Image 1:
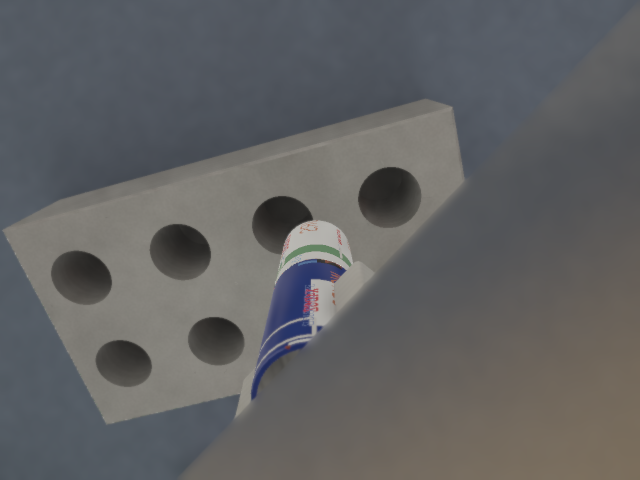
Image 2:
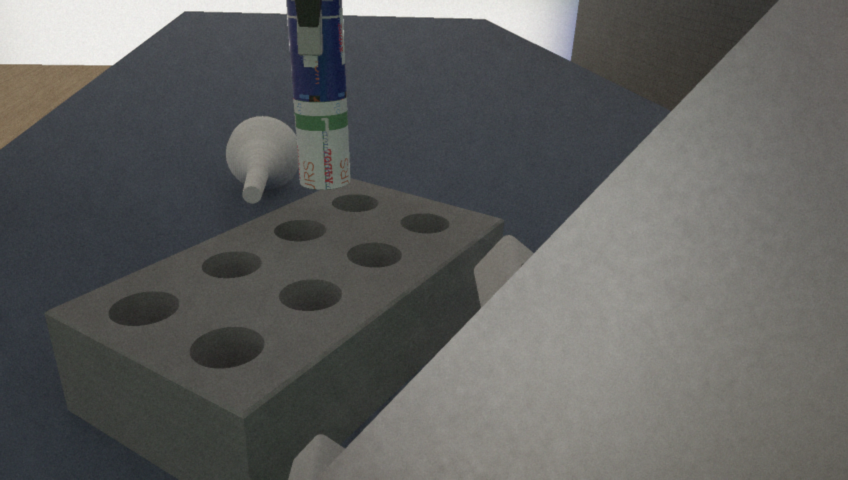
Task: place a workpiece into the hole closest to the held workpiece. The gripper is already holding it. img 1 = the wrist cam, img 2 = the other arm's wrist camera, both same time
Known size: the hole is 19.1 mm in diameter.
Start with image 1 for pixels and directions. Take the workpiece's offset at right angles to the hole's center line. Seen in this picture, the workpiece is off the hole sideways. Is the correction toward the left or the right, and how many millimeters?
Toward the left, 10.4 mm

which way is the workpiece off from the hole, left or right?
right

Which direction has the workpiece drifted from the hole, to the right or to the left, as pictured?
It has drifted to the right.

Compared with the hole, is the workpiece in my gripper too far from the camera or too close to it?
It's too far from the camera.

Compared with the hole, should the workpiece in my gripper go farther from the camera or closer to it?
It should go closer to the camera.

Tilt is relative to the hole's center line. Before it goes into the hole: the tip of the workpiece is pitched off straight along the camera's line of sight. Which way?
Away from the lens
